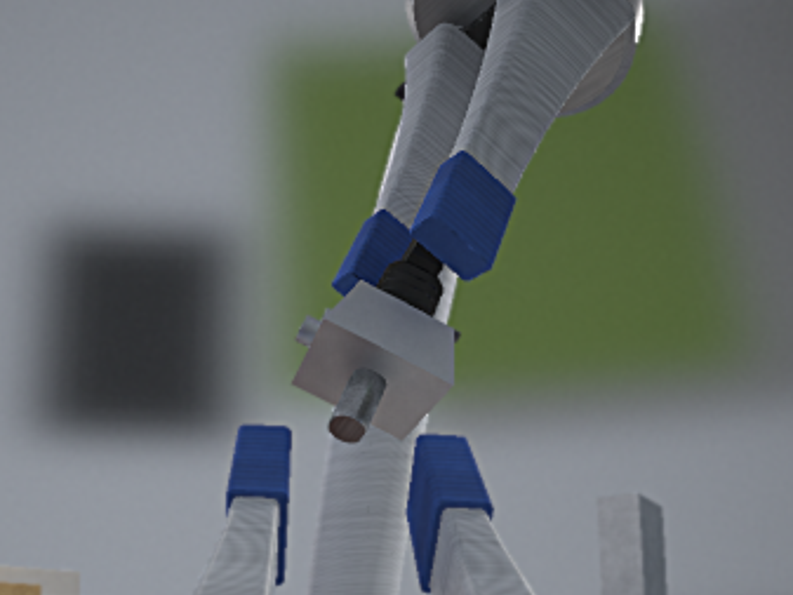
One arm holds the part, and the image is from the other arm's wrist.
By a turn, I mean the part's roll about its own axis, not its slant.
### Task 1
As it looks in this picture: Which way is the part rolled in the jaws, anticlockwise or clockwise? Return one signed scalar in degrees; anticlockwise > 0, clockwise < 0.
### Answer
+18

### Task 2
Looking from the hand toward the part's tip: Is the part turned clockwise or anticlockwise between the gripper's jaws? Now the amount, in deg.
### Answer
Clockwise, 18 deg

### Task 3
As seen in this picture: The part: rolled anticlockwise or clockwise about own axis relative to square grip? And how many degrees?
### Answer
Anticlockwise, 18 deg
